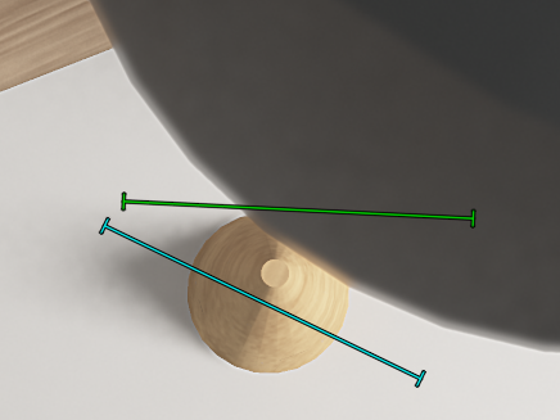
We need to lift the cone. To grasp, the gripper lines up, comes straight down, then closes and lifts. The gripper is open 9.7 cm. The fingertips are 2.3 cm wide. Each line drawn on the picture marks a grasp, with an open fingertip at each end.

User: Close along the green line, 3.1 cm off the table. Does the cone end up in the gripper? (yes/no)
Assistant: no
